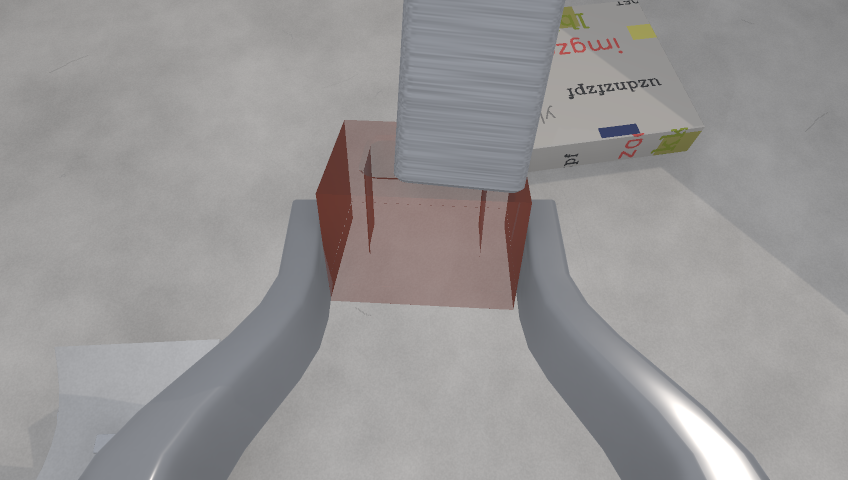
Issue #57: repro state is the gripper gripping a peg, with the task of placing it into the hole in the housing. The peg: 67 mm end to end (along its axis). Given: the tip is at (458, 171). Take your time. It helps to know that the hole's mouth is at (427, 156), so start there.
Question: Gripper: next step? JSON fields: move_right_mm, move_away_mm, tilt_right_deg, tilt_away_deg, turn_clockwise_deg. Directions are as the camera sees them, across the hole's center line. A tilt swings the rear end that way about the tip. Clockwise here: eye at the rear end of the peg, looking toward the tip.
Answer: {"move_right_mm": -5.7, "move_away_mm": 8.0, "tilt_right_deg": -4, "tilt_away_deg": -4, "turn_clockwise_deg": 0}
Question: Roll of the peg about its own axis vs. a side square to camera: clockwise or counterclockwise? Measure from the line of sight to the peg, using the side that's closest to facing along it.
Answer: Counterclockwise
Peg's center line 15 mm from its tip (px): (470, 85)
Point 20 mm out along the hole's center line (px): (429, 48)
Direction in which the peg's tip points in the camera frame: [-0.08, 0.82, 0.57]
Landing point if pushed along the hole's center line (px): (457, 180)
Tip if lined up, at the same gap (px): (427, 147)
